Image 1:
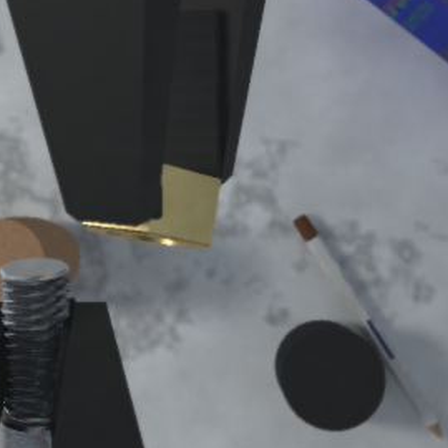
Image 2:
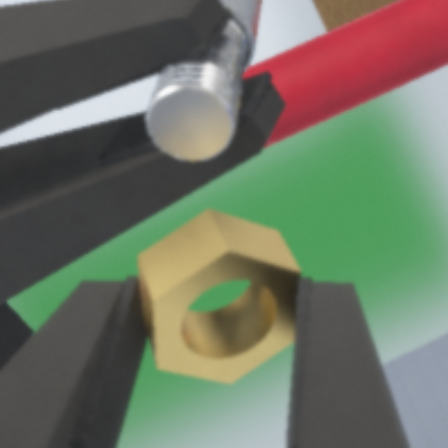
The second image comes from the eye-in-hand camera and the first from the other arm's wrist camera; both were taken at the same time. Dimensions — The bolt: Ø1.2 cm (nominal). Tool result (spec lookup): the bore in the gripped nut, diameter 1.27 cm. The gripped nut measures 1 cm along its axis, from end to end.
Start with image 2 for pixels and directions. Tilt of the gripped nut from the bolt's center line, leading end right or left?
left
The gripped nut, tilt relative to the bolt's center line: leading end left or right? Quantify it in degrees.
19 degrees left
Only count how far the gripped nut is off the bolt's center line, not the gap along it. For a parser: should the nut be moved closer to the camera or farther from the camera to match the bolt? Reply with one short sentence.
It should be moved closer to the camera.
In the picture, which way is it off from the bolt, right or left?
right
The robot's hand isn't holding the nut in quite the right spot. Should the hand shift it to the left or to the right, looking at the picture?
It should shift it to the left.
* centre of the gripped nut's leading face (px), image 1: [145, 238]
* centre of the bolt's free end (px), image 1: [34, 266]
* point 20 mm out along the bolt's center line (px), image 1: [31, 148]
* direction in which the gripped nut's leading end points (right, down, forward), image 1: [-0.16, 0.98, -0.12]
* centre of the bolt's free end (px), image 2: [190, 124]
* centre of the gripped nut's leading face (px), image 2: [210, 274]
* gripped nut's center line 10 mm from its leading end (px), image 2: [229, 319]
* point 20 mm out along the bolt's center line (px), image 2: [169, 208]
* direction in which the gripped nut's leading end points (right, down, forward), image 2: [-0.37, -0.49, 0.79]
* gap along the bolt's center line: 7 mm
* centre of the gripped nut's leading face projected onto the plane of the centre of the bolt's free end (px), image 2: [214, 245]
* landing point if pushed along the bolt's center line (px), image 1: [145, 280]
